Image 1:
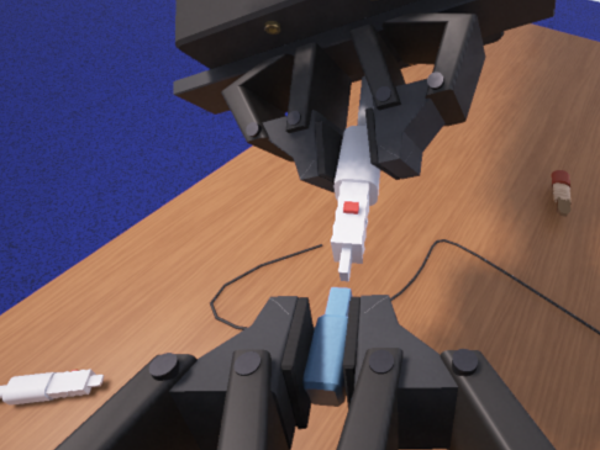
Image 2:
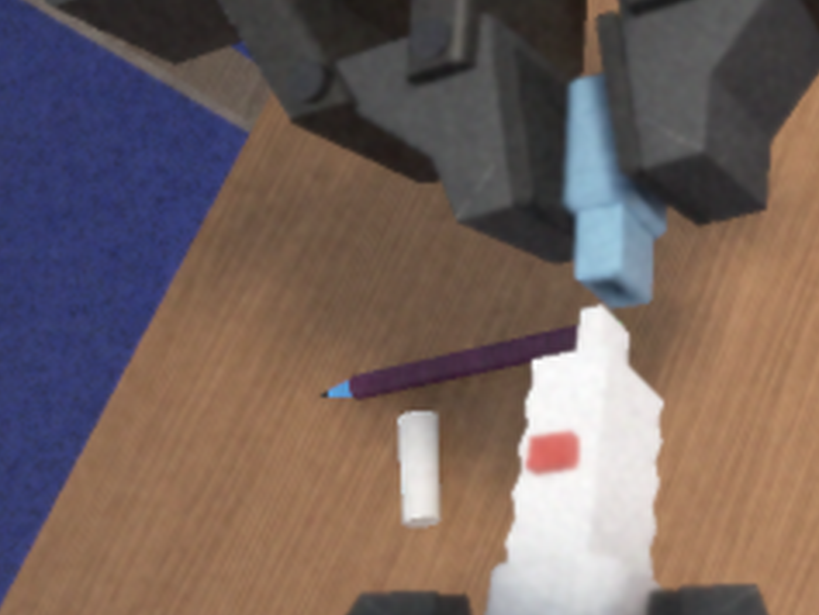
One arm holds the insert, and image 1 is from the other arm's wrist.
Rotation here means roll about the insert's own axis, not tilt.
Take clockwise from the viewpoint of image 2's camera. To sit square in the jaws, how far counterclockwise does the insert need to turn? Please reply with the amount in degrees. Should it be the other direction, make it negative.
-22

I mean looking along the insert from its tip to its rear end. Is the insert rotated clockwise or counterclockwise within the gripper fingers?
clockwise

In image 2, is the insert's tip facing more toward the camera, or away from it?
away

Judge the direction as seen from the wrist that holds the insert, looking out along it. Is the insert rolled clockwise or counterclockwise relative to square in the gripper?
counterclockwise

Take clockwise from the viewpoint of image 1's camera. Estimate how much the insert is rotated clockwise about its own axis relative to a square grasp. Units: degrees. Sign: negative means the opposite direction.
+22
